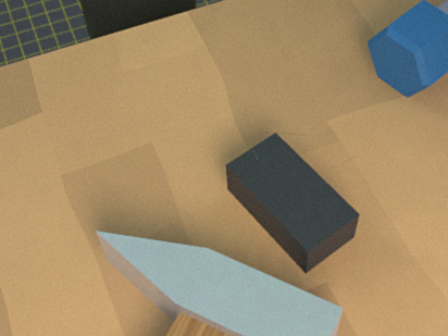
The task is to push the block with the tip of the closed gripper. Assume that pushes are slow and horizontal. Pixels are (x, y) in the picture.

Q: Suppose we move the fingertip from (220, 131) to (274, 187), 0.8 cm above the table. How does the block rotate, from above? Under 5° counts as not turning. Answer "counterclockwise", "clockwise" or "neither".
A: neither
